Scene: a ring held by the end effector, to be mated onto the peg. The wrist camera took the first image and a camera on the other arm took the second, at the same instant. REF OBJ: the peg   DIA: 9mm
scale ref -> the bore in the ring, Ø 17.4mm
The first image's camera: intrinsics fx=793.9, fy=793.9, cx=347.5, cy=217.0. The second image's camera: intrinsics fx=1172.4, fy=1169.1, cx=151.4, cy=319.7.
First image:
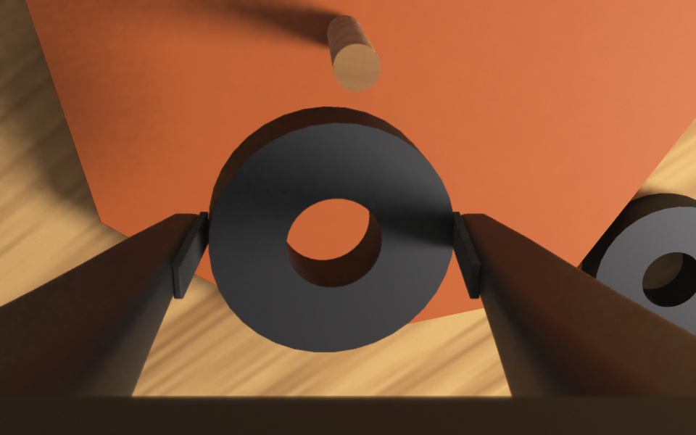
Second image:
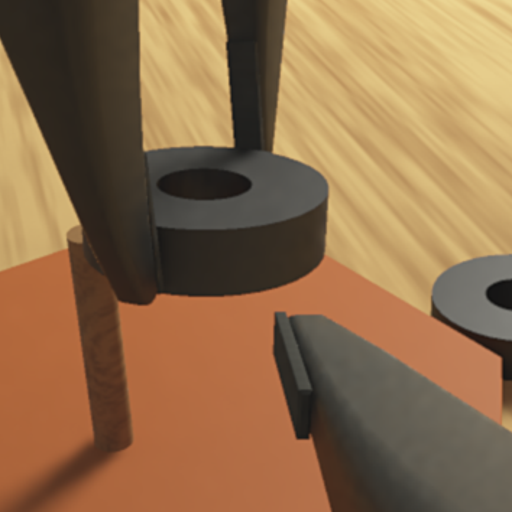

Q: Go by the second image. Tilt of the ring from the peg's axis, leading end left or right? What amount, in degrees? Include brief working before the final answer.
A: Leading end at (203, 247)
10 mm back along its center line: (204, 196)
If it were straight, that would be at (200, 198)
The difference has a component of 4.3 px right
At about 5.5 px/mm, that's 4.3 / 5.5 = 0.8 mm
Its tail end leans asin(0.8 / 10) = 5° that way, so its leading end points left
=> left, 5 deg
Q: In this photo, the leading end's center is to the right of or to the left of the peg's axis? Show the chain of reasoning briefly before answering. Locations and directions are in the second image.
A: Leading end at (203, 247), peg at (88, 232)
Gap along the axis ≈ 4.4 mm
Pushed straight on, it lands at (205, 267)
Its miss has a component of 112.8 px right
Scale that way ≈ 5.13 px/mm
Offset = 112.8 / 5.13 = 22.0 mm
=> right
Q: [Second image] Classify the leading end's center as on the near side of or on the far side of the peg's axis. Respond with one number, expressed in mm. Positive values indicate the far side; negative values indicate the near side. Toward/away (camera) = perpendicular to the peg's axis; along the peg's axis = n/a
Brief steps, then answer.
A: Leading end at (203, 247), peg at (88, 232)
Gap along the axis ≈ 4.4 mm
Pushed straight on, it lands at (205, 267)
Its miss has a component of 46.2 px to the near side
Scale that way ≈ 2.39 px/mm
Offset = 46.2 / 2.39 = 19.3 mm
=> -19.3
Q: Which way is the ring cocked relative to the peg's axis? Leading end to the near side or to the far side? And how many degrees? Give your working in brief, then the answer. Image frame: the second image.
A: If it were straight, the ring would be seen about 62° from end-on
It's seen about 67° from end-on
Its tail end leans 67 - 62 = 5° to the far side, so its leading end points to the near side
=> near side, 5 deg
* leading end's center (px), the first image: (325, 219)
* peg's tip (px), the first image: (356, 67)
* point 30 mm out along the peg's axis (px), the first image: (368, 100)
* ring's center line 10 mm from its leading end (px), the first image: (332, 238)
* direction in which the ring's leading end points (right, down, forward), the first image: [-0.16, -0.36, 0.92]
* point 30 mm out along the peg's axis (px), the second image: (70, 91)
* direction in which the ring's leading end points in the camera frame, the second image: [0.01, 0.90, 0.44]
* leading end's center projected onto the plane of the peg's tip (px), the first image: (324, 211)
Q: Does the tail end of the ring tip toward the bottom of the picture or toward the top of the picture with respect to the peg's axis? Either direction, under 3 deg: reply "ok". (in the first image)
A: ok
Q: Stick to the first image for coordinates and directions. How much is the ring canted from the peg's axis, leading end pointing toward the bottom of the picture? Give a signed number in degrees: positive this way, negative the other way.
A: -1
